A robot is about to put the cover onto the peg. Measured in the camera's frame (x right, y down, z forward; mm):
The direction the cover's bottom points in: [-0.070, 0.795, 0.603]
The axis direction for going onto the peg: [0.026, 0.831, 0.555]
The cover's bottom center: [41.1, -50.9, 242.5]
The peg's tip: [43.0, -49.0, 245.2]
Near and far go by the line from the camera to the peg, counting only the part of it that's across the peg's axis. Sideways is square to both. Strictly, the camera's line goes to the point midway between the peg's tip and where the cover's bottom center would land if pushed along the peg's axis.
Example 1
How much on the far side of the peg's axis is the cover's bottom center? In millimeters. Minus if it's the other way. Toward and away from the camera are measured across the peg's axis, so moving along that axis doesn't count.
-1.4

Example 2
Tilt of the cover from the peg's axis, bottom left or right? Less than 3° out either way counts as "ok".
Left

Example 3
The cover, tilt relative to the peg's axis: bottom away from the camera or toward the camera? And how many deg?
Away, 2°

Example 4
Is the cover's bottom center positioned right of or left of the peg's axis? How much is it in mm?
Left, 1.6 mm
